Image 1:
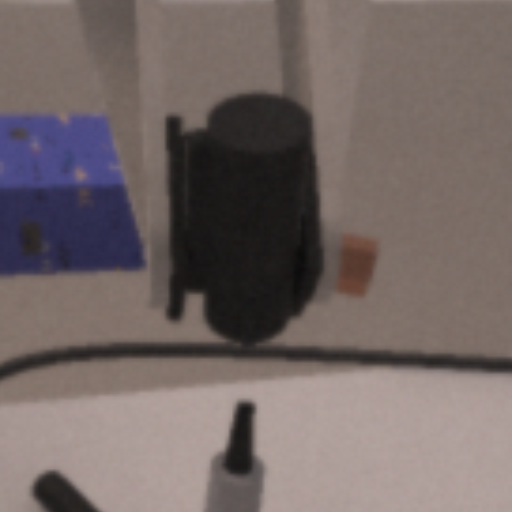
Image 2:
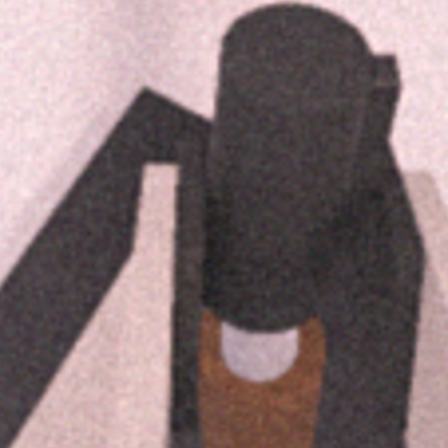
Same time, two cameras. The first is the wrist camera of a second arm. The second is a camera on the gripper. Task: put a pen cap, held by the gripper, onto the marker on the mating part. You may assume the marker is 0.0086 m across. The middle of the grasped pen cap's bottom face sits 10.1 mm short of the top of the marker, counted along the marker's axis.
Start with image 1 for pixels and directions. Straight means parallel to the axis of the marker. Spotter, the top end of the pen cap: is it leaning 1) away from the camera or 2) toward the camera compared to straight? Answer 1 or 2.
2
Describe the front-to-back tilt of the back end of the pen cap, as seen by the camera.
Leaning toward the camera
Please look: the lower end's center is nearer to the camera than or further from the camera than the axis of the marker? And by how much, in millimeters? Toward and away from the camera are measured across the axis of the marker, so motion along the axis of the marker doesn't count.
Further, 7 mm
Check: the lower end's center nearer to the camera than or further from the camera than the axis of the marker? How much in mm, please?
Further, 7 mm
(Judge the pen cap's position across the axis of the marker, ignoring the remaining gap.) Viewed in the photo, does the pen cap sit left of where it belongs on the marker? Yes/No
Yes
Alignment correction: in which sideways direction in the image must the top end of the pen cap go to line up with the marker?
Right
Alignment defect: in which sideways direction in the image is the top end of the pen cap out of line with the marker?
Left
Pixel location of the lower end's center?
(246, 314)
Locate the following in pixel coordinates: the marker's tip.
(245, 405)
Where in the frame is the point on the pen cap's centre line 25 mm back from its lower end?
(256, 155)
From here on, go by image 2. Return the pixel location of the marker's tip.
(260, 256)
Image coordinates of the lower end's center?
(261, 283)
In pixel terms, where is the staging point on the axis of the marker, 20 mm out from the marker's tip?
(260, 166)
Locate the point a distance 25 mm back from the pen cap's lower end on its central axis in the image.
(290, 94)
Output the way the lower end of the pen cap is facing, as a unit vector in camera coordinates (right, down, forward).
[-0.05, 0.69, 0.72]
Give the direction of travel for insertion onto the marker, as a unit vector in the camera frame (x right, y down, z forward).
[0.04, 0.50, 0.87]
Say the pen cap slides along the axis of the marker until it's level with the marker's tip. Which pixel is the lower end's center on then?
(260, 322)
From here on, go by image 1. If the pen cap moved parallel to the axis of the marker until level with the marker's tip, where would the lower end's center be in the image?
(239, 377)
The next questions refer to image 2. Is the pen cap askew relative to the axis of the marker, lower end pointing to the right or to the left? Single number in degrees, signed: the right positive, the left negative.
-5
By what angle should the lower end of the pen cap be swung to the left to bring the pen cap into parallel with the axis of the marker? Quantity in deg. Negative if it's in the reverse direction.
-5
